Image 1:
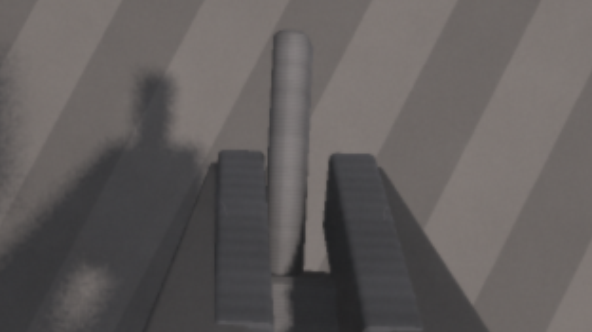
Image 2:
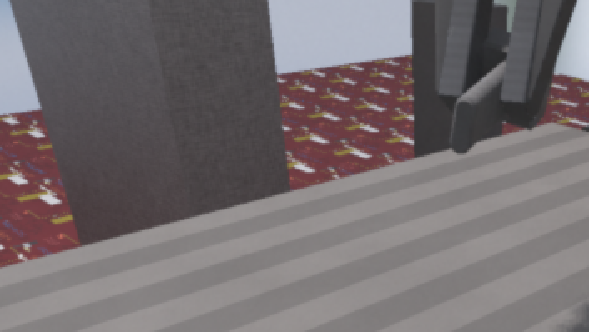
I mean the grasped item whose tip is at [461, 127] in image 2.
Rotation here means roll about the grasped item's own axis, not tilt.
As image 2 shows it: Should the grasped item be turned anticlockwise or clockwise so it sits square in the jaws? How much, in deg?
Anticlockwise, 10.1°
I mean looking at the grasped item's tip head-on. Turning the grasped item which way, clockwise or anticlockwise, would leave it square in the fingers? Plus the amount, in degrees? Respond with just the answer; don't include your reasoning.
Anticlockwise, 10.1°
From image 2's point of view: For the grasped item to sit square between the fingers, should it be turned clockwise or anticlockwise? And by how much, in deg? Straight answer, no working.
Anticlockwise, 10.1°
